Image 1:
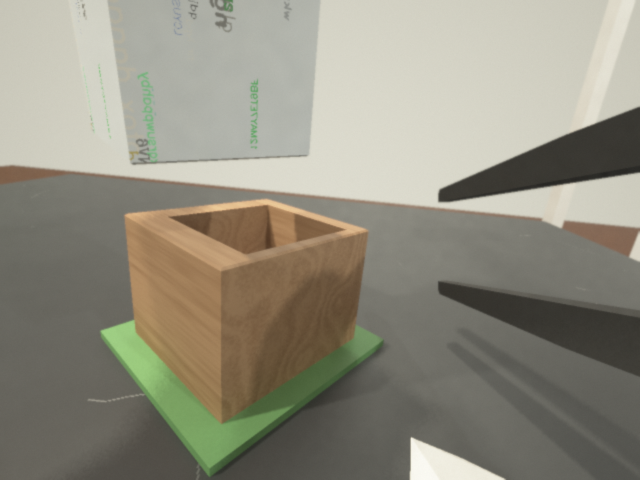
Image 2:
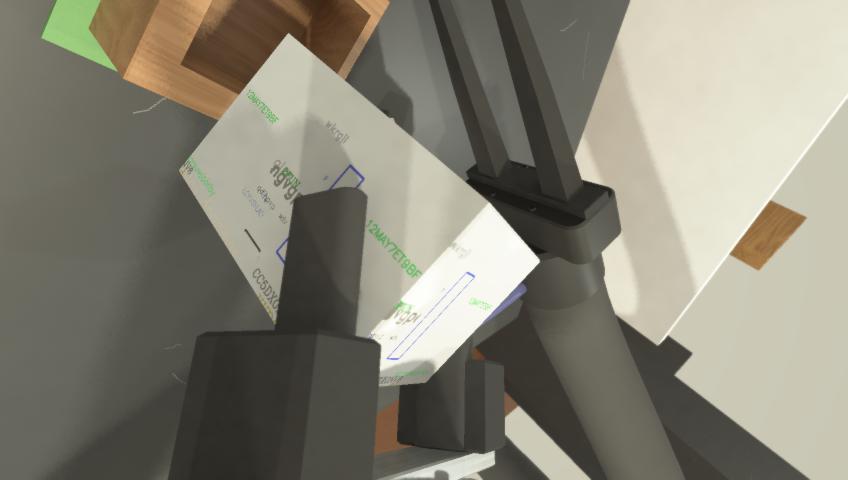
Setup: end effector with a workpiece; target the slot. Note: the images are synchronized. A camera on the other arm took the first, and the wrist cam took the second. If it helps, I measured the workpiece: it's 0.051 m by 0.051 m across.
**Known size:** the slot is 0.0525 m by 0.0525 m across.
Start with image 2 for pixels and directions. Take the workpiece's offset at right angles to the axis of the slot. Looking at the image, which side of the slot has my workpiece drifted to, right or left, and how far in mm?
Left, 18 mm
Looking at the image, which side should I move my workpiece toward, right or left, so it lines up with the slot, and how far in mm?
Right, 18 mm
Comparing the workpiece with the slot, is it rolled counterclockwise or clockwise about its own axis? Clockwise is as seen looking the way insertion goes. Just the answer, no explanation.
clockwise
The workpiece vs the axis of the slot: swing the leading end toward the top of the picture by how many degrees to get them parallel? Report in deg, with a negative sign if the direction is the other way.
-6
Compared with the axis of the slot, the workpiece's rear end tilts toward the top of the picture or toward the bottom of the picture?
down
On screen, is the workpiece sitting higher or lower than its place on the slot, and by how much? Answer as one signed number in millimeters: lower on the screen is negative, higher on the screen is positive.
-21 mm
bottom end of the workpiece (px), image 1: [199, 144]
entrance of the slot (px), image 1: [259, 223]
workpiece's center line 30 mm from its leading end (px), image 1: [193, 37]
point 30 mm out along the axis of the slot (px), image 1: [262, 149]
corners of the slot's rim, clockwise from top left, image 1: [167, 216], [267, 204], [347, 229], [245, 254]
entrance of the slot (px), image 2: [285, 37]
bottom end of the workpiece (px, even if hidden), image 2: [292, 142]
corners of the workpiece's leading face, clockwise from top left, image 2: [287, 35], [378, 122], [296, 218], [181, 168]
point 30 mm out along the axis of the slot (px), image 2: [327, 64]
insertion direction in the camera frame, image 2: [-0.62, -0.55, 0.55]
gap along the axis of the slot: 0.031 m
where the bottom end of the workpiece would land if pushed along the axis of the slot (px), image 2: [255, 107]
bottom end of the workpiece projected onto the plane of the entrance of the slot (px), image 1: [201, 235]
